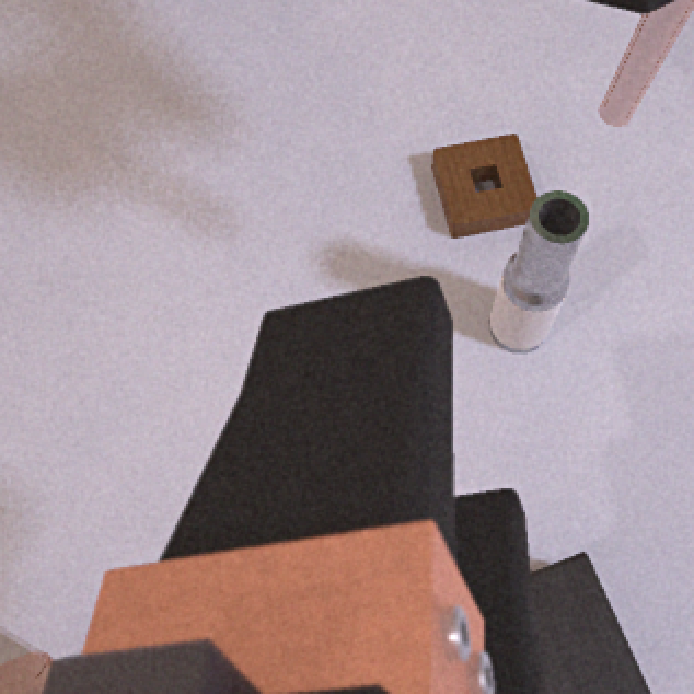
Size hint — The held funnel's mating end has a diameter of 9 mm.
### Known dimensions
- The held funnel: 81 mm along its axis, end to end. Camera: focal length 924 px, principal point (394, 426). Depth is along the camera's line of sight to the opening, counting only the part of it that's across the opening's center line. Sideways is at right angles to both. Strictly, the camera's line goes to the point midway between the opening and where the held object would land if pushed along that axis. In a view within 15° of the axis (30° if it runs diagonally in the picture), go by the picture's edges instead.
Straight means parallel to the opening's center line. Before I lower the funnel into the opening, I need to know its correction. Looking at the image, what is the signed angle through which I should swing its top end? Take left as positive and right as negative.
4°
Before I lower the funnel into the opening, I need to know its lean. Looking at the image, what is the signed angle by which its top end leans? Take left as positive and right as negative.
-4°
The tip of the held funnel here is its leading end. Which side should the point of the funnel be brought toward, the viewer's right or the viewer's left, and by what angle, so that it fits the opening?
The viewer's right, 4°
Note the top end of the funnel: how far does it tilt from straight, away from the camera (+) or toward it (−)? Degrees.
11°
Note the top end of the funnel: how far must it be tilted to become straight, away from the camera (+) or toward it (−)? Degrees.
-11°
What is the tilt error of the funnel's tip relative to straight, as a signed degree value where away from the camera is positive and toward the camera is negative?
-11°
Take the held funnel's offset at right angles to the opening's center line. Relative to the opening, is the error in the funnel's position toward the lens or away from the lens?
Toward the lens
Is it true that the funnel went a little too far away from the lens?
No
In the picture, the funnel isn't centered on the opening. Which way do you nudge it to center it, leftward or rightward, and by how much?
Leftward, 3.4 mm
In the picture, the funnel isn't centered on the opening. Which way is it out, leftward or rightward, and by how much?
Rightward, 3.4 mm
